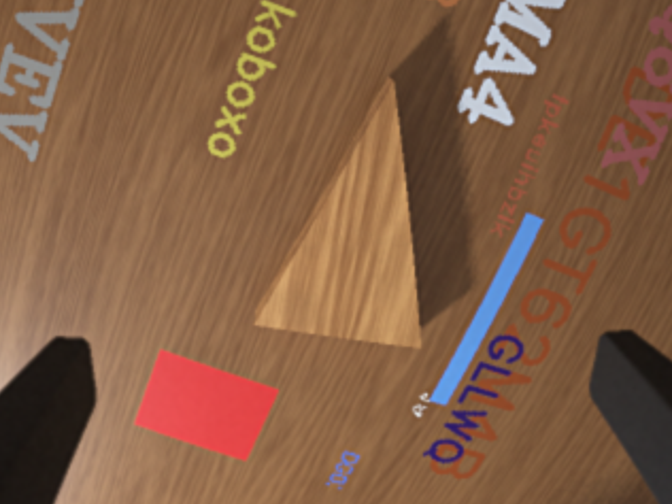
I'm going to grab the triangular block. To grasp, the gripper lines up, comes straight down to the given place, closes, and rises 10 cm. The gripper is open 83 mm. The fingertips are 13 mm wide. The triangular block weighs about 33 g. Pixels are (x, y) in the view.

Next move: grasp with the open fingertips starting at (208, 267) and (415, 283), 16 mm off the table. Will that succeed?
No
